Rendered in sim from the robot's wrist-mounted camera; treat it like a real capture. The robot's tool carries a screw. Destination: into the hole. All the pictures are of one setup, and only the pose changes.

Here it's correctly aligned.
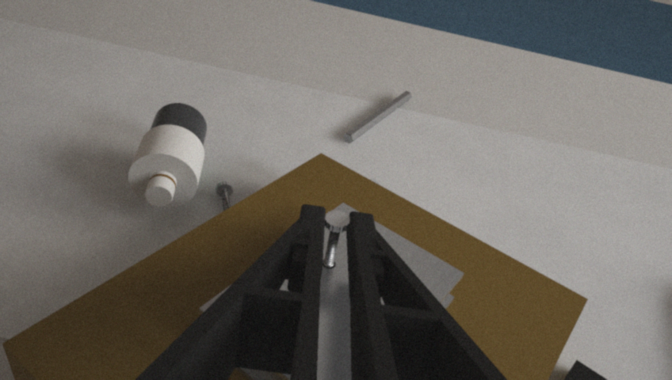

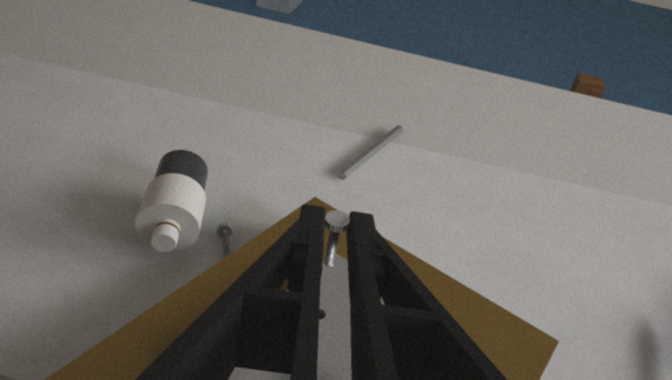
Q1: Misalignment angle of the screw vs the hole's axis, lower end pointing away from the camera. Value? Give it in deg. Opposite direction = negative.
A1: 0
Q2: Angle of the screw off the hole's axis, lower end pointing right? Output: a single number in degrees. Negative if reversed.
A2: 0
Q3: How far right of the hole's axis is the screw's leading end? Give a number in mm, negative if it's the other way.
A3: -0.2
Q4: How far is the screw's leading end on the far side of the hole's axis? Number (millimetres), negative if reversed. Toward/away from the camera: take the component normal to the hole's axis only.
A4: -1.6
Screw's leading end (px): (328, 263)

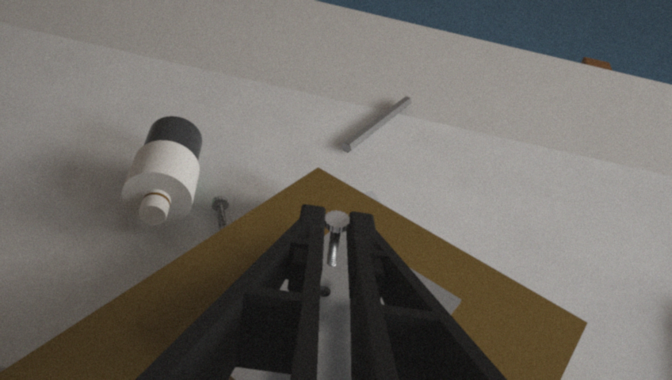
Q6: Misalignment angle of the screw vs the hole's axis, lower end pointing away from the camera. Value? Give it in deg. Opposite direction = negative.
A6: 0
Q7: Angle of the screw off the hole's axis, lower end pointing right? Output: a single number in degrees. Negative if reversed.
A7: 3
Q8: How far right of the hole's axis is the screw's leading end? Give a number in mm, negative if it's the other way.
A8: 0.6
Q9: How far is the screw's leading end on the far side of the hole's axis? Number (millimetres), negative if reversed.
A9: 7.2
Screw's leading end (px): (331, 263)
